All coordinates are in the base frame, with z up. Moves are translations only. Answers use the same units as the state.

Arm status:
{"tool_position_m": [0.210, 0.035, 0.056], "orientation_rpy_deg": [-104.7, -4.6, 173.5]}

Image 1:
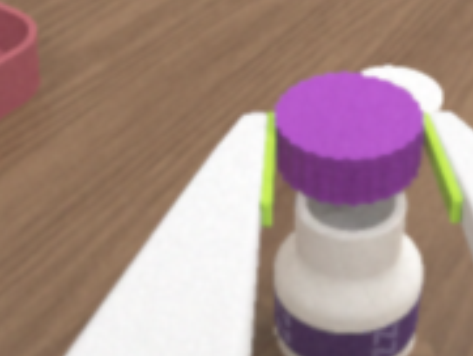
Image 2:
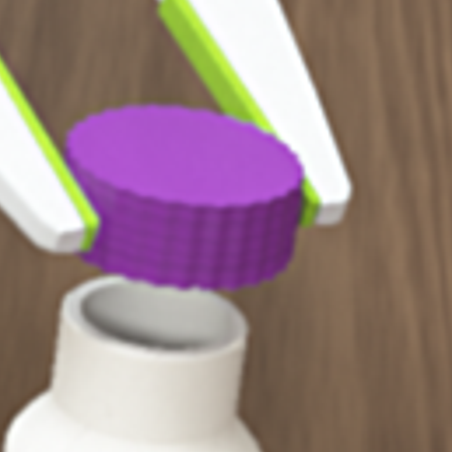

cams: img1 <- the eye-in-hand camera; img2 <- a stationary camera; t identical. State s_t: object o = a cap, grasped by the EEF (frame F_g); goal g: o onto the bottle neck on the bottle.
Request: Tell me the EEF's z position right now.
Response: 0.056
